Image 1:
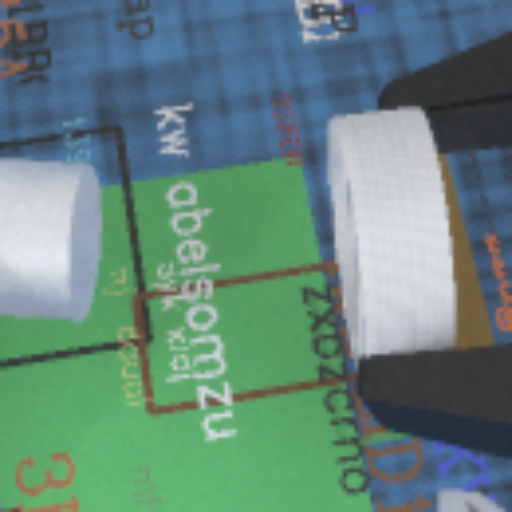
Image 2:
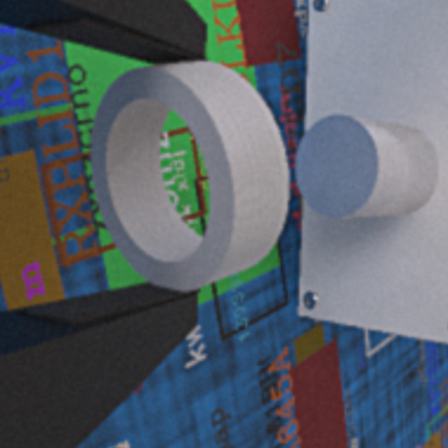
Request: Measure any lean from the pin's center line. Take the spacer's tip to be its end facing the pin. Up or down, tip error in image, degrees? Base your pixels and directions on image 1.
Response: Down 10°
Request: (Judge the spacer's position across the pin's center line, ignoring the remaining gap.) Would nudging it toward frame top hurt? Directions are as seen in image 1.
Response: Yes
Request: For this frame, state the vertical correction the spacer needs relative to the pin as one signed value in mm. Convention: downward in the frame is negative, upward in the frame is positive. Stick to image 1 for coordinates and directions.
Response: -1.8 mm
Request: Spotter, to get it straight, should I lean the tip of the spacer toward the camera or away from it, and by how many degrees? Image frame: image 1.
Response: Away from the camera, 6°
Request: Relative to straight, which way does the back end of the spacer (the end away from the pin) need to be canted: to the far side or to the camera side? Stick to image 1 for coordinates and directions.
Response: Camera side
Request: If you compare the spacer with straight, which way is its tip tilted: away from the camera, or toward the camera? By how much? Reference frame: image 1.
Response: Toward the camera, 6 degrees
